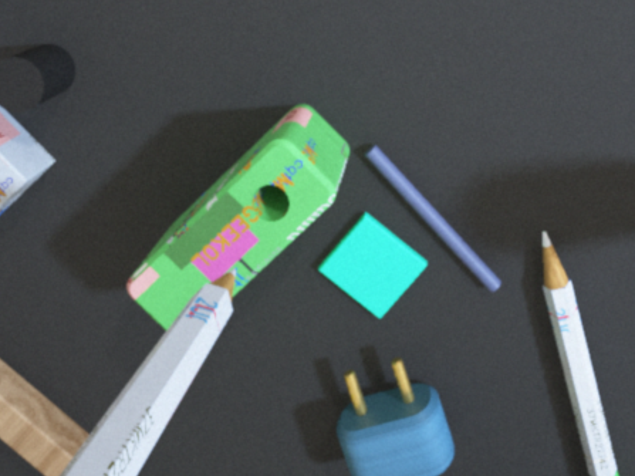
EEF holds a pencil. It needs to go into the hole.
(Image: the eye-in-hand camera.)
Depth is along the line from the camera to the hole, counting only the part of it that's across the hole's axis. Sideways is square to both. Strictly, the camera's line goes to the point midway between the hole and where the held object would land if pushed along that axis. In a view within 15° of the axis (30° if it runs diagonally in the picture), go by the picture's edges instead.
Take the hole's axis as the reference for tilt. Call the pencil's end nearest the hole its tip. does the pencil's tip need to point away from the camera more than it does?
no

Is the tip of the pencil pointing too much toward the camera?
No
